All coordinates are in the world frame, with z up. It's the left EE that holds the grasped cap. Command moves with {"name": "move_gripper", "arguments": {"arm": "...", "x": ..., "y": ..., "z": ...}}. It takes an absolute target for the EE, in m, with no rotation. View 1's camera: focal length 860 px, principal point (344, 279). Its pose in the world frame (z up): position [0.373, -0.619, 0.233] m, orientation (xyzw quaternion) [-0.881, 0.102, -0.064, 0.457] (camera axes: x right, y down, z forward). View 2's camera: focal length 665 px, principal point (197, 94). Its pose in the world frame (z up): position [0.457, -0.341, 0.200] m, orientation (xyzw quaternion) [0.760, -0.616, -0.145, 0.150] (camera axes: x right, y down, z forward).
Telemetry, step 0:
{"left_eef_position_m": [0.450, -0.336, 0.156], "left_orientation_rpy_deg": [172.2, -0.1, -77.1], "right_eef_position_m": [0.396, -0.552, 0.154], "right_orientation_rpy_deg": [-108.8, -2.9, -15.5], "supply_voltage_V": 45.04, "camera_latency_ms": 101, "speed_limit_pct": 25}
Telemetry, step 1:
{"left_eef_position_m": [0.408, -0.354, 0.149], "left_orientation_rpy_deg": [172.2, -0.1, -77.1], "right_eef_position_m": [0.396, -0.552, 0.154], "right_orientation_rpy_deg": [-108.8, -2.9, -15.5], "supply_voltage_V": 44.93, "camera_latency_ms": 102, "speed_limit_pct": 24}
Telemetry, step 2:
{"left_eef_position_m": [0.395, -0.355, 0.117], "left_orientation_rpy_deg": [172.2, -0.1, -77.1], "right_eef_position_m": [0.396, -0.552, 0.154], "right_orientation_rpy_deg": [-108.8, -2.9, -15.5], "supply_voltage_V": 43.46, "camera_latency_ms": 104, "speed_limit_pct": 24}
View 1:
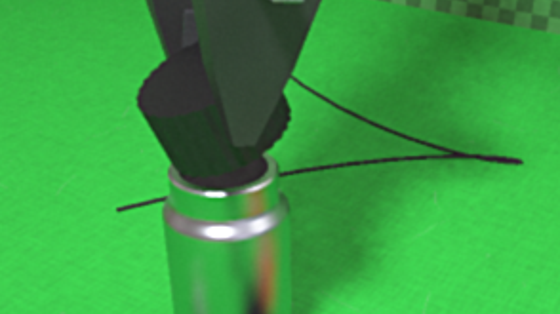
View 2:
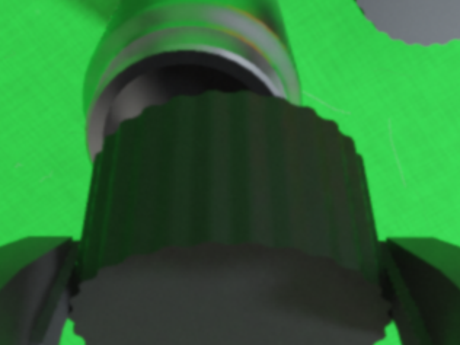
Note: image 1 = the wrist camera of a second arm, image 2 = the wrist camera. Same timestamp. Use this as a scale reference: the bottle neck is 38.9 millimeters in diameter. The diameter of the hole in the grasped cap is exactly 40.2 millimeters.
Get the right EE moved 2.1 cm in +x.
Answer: {"name": "move_gripper", "arguments": {"arm": "right", "x": 0.417, "y": -0.552, "z": 0.154}}
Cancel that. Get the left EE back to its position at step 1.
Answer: {"name": "move_gripper", "arguments": {"arm": "left", "x": 0.408, "y": -0.354, "z": 0.149}}
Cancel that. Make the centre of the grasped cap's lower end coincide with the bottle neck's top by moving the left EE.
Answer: {"name": "move_gripper", "arguments": {"arm": "left", "x": 0.393, "y": -0.348, "z": 0.101}}
